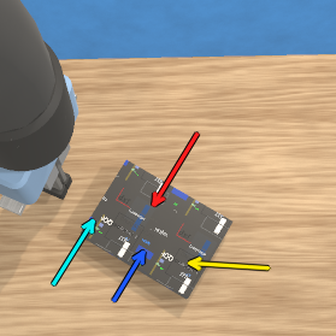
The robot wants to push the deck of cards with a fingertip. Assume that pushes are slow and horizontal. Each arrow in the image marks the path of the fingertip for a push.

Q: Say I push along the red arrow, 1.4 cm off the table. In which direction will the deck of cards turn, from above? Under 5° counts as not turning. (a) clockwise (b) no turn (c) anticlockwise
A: c
